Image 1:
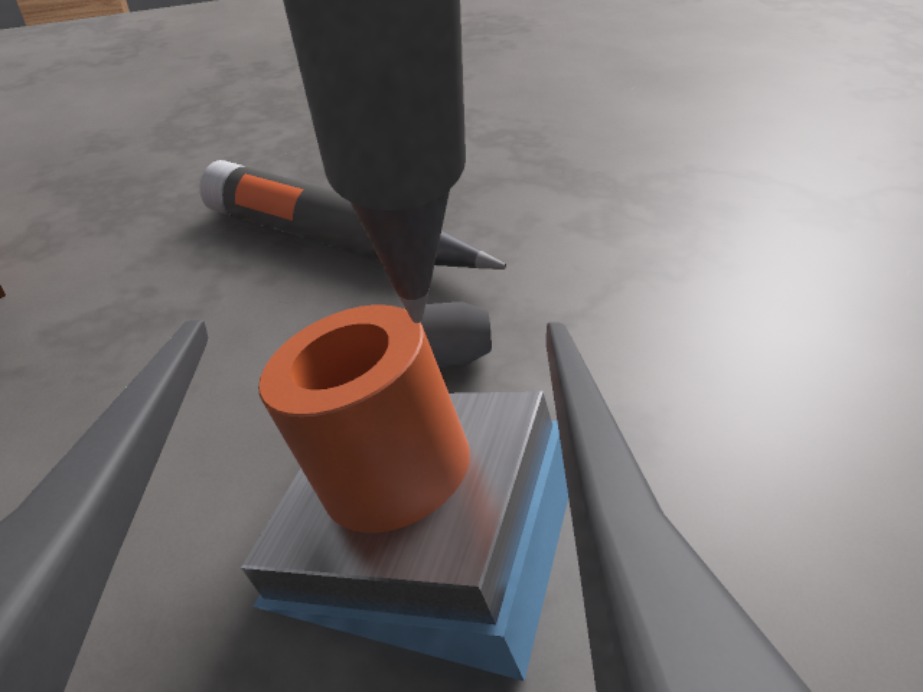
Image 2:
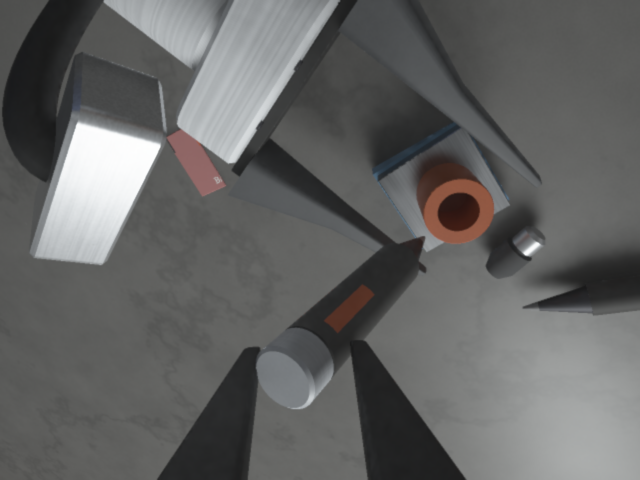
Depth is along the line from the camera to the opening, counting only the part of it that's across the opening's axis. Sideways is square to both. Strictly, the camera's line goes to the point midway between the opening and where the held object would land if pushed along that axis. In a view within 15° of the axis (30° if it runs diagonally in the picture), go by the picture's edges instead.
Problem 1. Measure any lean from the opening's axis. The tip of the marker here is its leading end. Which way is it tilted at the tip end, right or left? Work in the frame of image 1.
left

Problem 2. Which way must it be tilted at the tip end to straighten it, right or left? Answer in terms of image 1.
right

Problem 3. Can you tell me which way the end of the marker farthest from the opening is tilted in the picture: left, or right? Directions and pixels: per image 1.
Right

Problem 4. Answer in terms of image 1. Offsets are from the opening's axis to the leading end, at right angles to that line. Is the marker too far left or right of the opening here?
right

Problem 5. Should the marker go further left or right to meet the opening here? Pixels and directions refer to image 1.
left

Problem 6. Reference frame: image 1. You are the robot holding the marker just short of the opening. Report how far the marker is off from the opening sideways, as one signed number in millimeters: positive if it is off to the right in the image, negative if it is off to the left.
+15.5 mm

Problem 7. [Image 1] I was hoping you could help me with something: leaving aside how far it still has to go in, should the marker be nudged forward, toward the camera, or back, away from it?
back

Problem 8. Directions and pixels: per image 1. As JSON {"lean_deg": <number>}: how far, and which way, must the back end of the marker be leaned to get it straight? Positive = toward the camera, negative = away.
{"lean_deg": -24}

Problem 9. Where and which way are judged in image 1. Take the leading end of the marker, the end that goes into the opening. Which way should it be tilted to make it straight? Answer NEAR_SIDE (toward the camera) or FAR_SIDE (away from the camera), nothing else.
NEAR_SIDE

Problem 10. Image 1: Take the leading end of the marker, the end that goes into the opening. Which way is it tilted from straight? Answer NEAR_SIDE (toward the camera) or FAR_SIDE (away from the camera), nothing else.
FAR_SIDE
